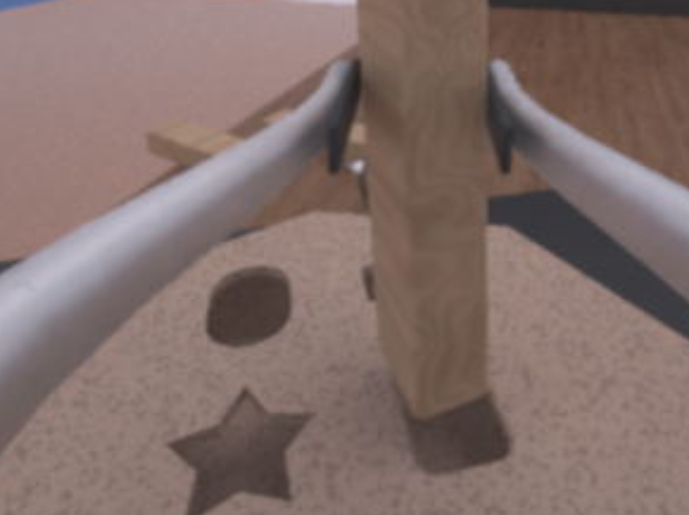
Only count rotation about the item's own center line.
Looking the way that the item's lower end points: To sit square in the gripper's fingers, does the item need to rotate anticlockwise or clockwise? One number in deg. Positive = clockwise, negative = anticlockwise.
+23.0
